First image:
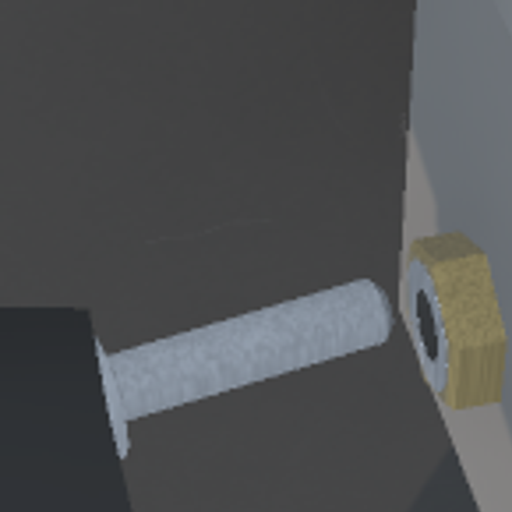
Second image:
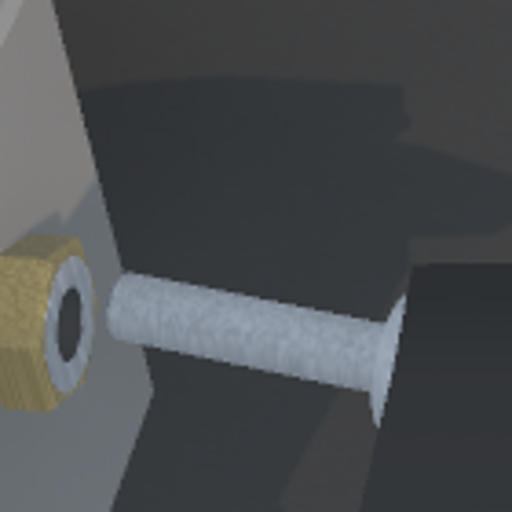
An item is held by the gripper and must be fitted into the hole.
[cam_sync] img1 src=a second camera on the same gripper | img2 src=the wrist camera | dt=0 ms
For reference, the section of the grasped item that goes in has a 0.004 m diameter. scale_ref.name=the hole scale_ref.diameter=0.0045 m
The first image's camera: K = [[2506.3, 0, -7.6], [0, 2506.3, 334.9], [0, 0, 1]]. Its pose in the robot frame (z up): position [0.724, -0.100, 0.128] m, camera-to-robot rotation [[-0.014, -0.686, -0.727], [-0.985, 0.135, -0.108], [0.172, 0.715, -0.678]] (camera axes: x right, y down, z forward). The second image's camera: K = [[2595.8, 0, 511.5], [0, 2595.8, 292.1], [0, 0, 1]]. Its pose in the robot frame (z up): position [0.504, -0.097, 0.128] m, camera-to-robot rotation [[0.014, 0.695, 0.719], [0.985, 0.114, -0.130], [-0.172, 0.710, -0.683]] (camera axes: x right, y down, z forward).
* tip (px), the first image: [383, 307]
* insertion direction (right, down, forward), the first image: [0.98, -0.18, 0.06]
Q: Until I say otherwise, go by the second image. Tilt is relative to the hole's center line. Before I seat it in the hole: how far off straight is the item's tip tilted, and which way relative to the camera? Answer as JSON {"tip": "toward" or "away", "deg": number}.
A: {"tip": "away", "deg": 6}
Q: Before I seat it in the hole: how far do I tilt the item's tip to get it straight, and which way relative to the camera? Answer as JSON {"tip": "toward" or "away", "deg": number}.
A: {"tip": "toward", "deg": 6}
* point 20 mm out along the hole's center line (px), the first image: [100, 385]
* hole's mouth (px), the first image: [427, 325]
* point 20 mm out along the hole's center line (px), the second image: [400, 348]
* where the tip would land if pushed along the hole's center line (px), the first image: [418, 301]
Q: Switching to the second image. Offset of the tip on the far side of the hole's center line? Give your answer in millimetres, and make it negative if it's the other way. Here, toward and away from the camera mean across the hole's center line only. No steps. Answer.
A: 1.4
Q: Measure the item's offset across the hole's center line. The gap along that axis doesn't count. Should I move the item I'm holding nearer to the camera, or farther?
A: I should move it nearer.
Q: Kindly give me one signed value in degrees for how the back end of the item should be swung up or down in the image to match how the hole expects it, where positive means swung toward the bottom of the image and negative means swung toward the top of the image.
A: -7°
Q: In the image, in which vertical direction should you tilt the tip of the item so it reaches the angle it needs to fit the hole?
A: Down
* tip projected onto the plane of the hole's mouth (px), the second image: [79, 301]
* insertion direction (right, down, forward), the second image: [-0.98, -0.07, 0.18]
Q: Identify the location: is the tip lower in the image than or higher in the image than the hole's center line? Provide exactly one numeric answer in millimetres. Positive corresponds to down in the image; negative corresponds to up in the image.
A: -1.4
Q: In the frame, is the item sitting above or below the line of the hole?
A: Above
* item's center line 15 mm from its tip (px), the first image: [151, 378]
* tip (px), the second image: [114, 303]
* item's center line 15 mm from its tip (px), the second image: [349, 352]
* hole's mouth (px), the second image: [69, 324]
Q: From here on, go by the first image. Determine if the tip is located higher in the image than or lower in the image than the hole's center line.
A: higher
